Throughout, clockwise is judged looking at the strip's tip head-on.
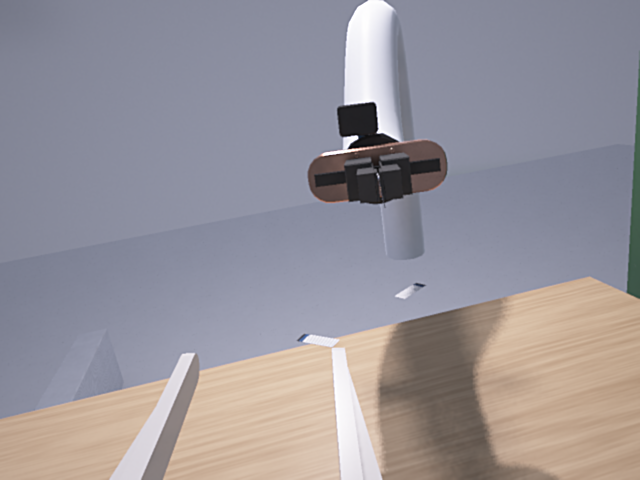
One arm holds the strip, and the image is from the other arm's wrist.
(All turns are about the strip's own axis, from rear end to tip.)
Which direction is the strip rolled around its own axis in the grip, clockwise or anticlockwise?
anticlockwise
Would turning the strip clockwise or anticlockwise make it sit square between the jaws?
clockwise
